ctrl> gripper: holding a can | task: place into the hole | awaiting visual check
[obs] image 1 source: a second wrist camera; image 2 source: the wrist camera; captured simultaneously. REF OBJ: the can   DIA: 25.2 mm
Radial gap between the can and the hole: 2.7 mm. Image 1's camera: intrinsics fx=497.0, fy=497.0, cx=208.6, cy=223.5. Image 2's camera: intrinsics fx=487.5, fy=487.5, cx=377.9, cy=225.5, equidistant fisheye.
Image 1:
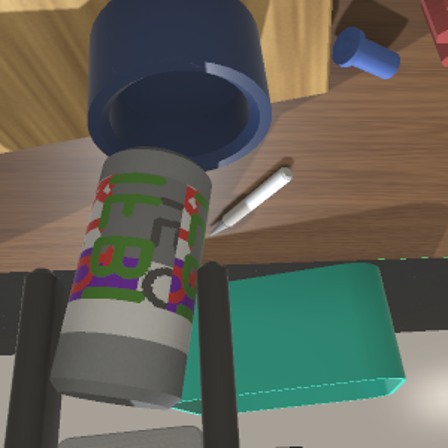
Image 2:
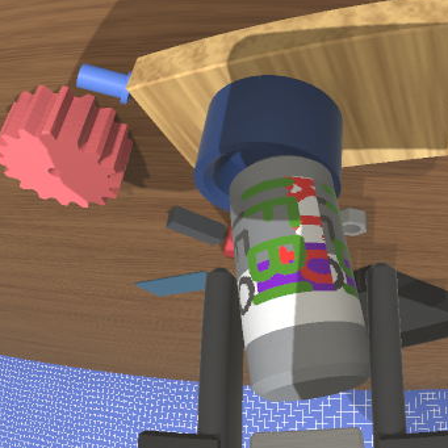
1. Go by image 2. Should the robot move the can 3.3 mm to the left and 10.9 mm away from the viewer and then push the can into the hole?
Not yet. Tilt the can's rear end 11° to the left and 4° away from the viewer, pivoting on its leading end. Then make that move, and guide it straight in.

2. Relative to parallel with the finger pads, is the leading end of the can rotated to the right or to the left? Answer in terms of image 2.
Left
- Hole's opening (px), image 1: [181, 127]
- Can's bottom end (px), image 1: [158, 172]
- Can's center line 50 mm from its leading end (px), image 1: [114, 399]
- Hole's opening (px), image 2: [266, 186]
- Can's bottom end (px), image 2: [280, 182]
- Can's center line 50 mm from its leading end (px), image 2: [314, 388]
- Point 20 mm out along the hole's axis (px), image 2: [259, 255]
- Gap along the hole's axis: 5.0 mm
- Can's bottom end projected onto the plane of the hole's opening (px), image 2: [281, 165]
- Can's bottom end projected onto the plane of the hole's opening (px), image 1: [158, 154]
